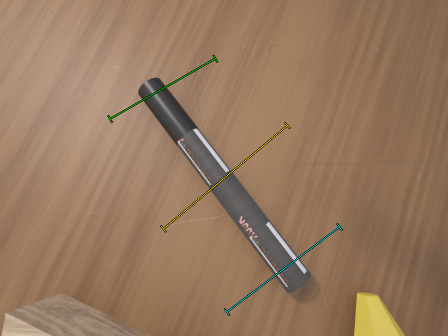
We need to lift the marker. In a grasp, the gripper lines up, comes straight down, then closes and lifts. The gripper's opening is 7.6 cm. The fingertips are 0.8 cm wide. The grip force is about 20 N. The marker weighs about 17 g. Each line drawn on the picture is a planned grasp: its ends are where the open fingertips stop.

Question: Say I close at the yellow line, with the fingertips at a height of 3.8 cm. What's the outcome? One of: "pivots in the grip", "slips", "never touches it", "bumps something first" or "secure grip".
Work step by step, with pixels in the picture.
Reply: Open fingertips: (163, 228) and (287, 125)
Way in: clear.
Between the pads: nothing. They close 2.2 cm short of it.
Answer: never touches it
